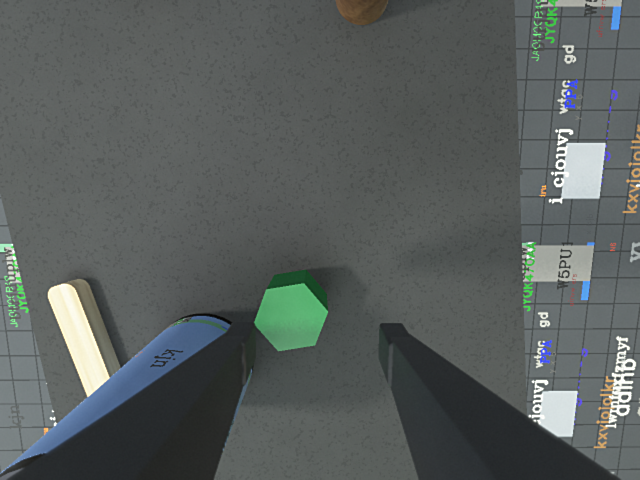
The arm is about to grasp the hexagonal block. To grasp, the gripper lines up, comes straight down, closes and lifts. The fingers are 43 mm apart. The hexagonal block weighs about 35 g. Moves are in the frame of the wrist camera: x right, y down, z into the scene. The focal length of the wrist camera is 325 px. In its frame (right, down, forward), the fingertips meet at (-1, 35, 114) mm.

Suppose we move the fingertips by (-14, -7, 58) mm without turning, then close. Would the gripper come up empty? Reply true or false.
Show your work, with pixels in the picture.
Open fingertips: (251, 293) and (332, 293)
Their height above the table: 40 mm
Way in: clear.
Between the pads: nothing. They close 6 mm short of it.
Answer: true
